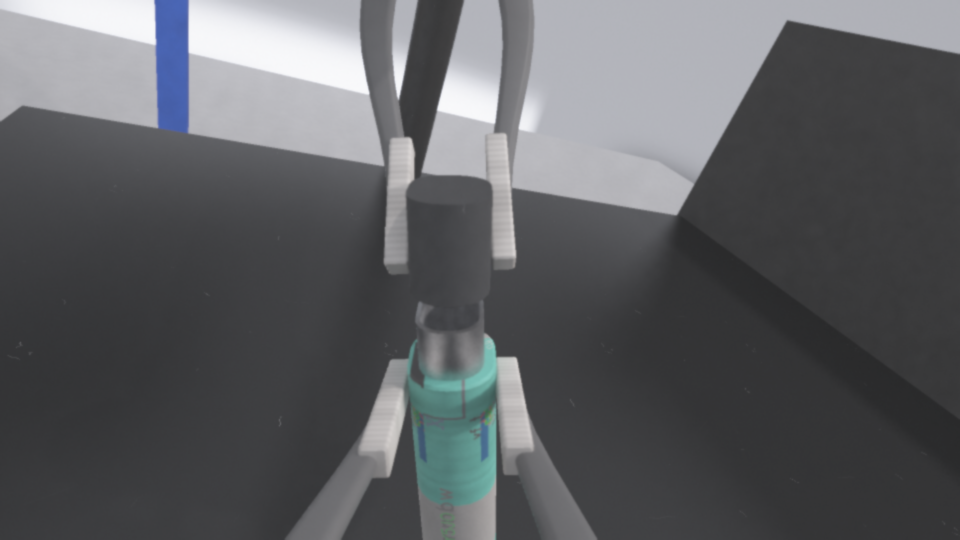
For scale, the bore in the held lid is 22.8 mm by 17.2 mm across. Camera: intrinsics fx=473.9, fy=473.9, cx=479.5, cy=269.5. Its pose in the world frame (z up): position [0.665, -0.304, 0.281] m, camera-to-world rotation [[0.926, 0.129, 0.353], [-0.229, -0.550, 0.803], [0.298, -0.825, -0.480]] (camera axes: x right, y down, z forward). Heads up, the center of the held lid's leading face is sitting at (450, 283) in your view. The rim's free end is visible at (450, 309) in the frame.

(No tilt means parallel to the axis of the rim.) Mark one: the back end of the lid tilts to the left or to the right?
right
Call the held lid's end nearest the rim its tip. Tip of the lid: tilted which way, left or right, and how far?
2° to the left
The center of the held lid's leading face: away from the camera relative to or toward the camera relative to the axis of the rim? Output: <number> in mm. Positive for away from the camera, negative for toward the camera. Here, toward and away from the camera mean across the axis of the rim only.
6.7
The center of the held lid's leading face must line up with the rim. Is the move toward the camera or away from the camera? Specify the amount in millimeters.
Toward, 6.7 mm
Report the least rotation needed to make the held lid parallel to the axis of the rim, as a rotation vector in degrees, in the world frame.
[-1, -2, 0]
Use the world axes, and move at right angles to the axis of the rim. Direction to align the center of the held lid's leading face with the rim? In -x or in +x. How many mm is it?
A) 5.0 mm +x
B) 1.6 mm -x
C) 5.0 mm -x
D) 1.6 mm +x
B
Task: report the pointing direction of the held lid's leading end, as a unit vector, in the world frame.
[0.25, -0.15, -0.96]
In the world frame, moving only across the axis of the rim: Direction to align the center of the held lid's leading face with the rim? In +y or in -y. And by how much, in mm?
-y, 6.4 mm
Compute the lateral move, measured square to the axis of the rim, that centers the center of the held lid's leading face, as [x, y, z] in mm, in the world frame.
[-1.6, -6.4, 0.7]
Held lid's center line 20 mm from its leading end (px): (450, 206)
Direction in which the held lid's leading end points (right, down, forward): [-0.02, 0.91, 0.42]
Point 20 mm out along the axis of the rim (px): (447, 232)
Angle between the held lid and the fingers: 50°
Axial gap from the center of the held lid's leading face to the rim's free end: 3.9 mm
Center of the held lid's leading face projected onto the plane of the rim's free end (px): (451, 296)
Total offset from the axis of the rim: 6.7 mm
